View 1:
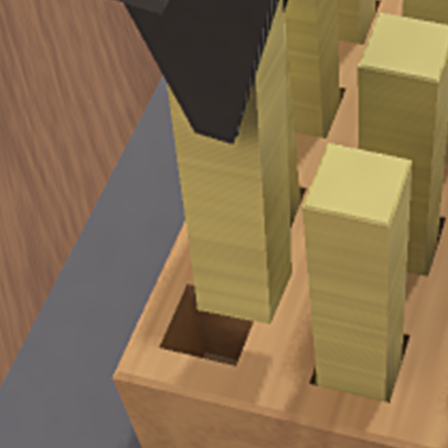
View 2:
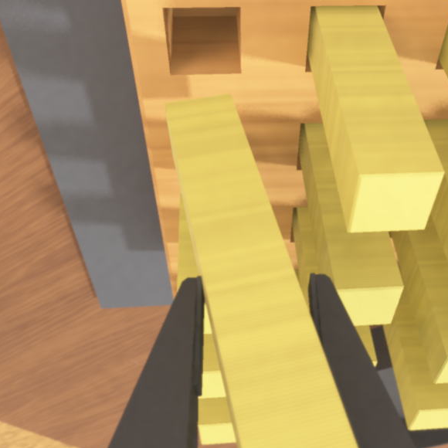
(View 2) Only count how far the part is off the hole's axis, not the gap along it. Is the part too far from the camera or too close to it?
Too far from the camera, by 11.1 mm.

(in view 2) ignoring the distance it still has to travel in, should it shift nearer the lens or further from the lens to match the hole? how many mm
nearer the lens, 11.1 mm

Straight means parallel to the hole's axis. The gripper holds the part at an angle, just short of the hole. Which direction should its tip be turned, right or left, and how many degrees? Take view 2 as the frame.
Right, 10 degrees

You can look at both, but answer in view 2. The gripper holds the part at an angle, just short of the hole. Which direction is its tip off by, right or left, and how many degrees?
Left, 10 degrees

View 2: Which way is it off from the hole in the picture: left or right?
Left

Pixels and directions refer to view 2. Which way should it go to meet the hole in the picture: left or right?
Right

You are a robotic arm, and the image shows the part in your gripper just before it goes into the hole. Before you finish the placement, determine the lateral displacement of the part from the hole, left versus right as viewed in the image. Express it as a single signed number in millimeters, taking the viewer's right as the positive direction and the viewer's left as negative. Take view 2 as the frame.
-1.0 mm
